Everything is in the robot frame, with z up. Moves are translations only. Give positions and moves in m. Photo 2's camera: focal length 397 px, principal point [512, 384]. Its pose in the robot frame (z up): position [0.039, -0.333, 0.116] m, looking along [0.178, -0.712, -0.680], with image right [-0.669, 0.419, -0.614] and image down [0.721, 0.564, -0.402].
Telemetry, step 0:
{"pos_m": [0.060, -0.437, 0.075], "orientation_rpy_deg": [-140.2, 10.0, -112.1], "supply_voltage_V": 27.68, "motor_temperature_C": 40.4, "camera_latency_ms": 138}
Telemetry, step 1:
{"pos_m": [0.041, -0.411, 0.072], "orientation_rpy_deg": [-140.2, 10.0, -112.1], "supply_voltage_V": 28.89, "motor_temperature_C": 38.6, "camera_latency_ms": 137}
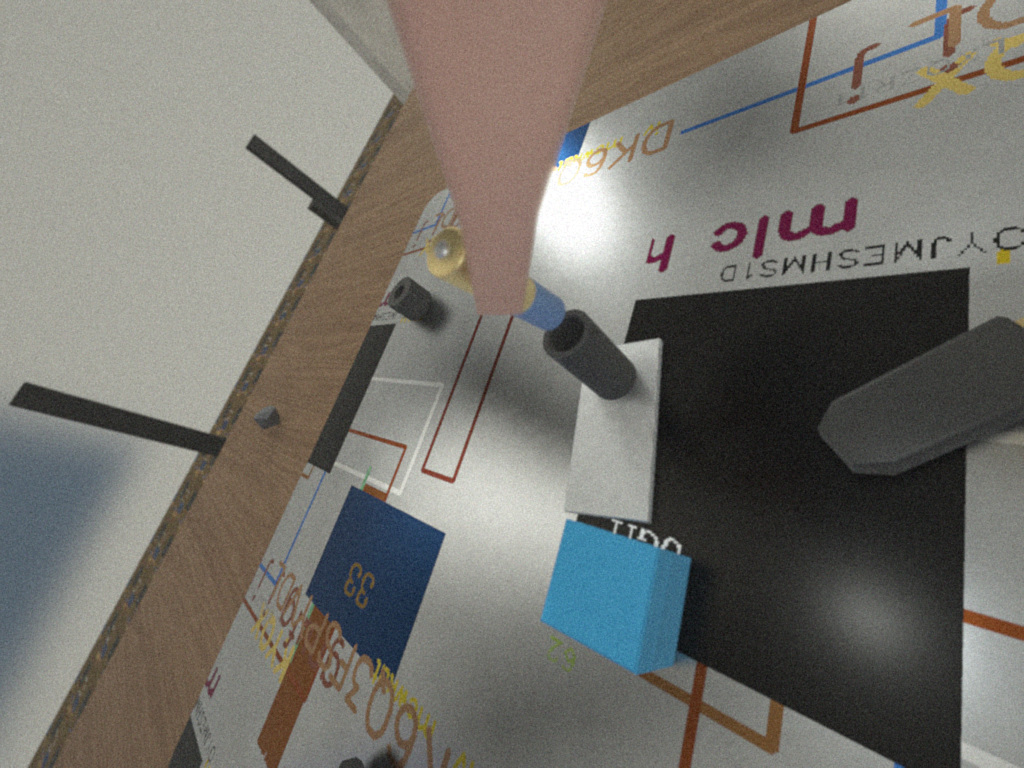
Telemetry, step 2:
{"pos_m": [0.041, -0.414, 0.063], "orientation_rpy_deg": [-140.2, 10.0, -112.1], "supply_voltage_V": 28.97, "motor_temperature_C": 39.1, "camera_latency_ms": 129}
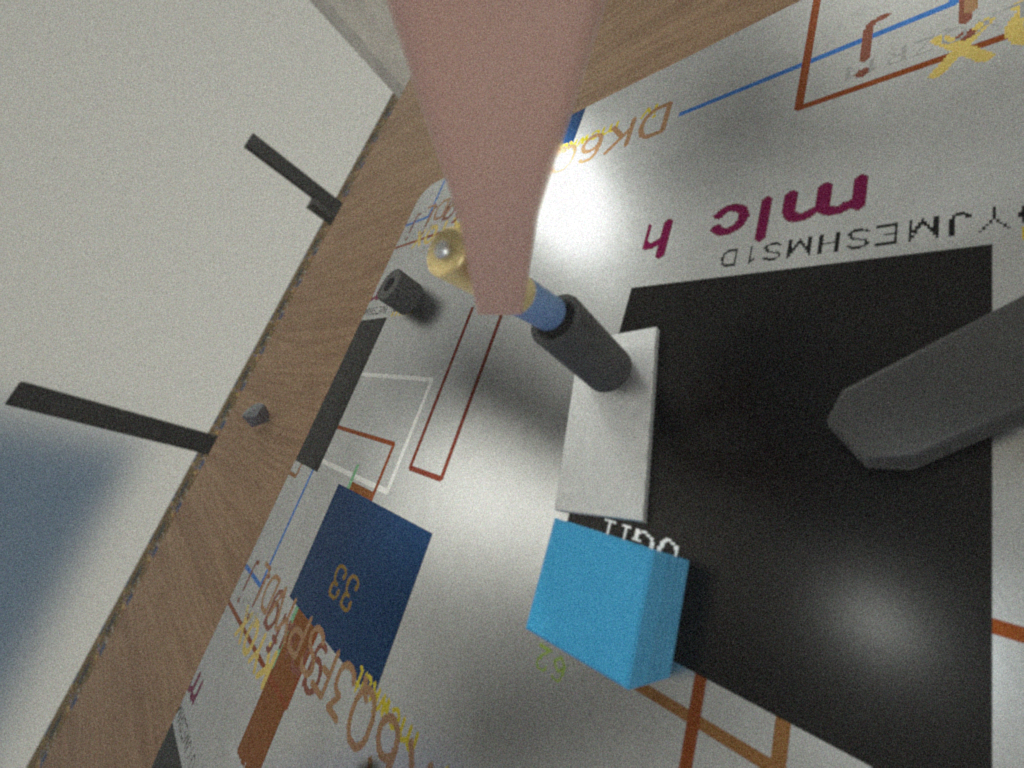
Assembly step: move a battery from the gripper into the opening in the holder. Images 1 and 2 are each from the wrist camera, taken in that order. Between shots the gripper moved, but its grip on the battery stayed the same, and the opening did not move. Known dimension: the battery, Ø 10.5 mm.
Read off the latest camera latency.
129 ms
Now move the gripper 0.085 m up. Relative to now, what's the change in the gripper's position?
[0.000, 0.000, 0.085]
